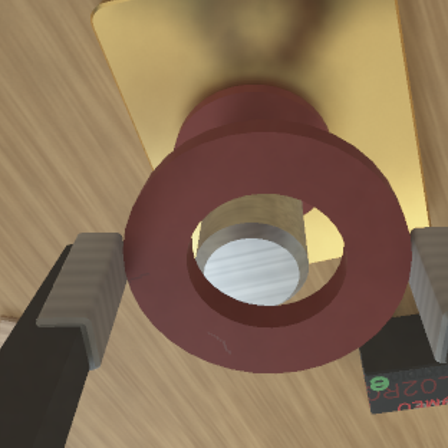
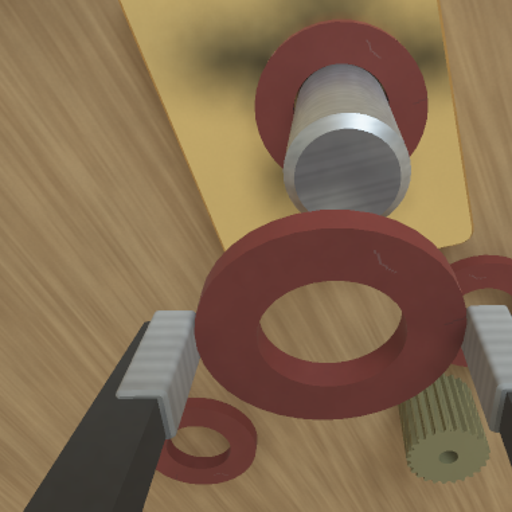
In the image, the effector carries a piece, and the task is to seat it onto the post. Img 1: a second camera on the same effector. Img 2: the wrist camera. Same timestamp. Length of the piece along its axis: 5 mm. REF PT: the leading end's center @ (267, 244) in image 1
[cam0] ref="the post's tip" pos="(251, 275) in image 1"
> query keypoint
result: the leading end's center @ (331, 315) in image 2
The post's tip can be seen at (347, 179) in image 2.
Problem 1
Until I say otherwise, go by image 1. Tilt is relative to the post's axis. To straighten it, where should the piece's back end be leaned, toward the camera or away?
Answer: It should be leaned away from the camera.
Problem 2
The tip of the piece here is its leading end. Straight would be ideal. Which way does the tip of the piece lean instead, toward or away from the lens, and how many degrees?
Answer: Away from the lens, 6°
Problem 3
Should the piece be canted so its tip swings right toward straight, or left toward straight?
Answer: Left
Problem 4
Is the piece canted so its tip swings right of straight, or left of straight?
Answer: Right
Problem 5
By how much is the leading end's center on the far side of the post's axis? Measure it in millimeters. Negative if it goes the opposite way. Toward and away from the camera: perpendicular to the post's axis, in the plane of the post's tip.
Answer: -18.5
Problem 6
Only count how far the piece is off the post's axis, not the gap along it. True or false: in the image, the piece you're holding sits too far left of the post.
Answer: False
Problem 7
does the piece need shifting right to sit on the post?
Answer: no
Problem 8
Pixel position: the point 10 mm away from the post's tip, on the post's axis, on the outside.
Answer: (250, 318)
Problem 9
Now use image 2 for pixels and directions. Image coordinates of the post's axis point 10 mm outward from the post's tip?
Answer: (350, 207)
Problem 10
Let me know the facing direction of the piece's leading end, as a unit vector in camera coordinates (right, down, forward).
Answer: [-0.06, -0.52, 0.85]
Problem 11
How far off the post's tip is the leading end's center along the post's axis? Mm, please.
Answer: 12.5 mm
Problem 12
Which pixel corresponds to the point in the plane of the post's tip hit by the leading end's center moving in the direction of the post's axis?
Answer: (330, 270)
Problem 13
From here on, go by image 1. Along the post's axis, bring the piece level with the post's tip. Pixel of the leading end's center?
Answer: (267, 195)
